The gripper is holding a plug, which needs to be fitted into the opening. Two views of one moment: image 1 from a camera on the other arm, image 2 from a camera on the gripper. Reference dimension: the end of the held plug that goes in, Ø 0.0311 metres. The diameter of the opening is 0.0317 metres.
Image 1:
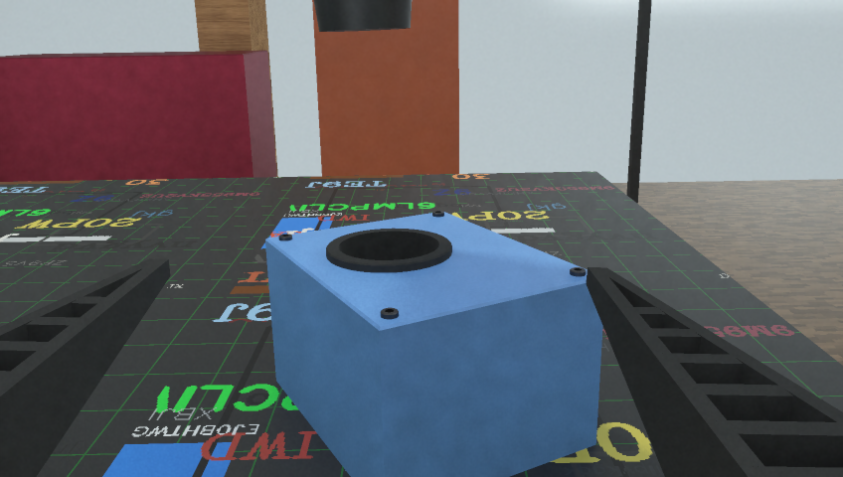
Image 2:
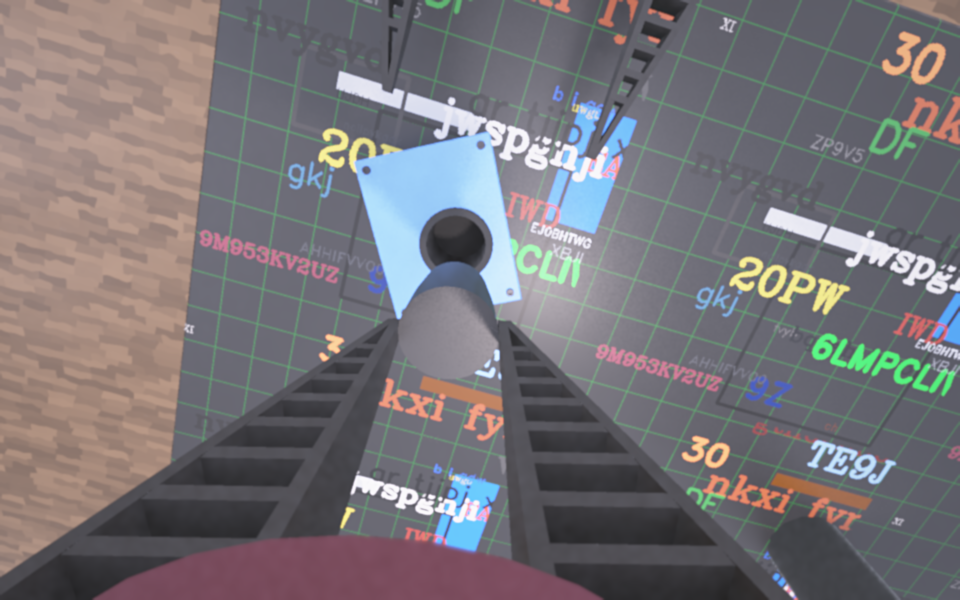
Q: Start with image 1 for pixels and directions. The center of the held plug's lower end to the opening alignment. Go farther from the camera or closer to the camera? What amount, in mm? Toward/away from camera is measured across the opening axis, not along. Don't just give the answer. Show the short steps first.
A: Image 1: leading end at (365, 29), opening at (389, 244)
Image 2: leading end at (454, 294), opening at (455, 245)
Let g be the gap along the axis, d the offset away from image 1's camera, and s the offset to the right in image 1
s ≈ -5.2 mm
In image 1 it looks 63.9 mm out along the axis: 0.96 g + 0.29 d = 63.9
In image 2 it looks 18.7 mm out along the axis: 0.22 g + 0.97 d + 0.09 s = 18.7
Solving: g = 65.0 mm, d = 5.0 mm
So: closer, 5.0 mm
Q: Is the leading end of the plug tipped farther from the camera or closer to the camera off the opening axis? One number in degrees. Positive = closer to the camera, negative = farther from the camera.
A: 1
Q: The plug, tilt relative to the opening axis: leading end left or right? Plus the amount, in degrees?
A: right, 1°
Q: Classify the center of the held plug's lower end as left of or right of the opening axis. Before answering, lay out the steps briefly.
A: Leading end at (365, 29), opening at (389, 244)
Gap along the axis ≈ 65.2 mm
Pushed straight in, it lands at (372, 240)
Its miss has a component of 16.3 px left
Scale that way ≈ 3.15 px/mm
Offset = 16.3 / 3.15 = 5.2 mm
So: left
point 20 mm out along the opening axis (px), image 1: (387, 182)
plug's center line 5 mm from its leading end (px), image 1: (363, 12)
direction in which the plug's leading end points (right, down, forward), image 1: [0.04, 0.97, 0.26]
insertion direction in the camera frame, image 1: [0.02, 0.96, 0.28]
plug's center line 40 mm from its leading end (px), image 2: (448, 333)
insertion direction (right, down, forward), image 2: [0.02, -0.31, 0.95]
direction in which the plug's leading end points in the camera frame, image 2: [0.00, -0.34, 0.94]
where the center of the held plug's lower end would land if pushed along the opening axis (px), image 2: (463, 257)
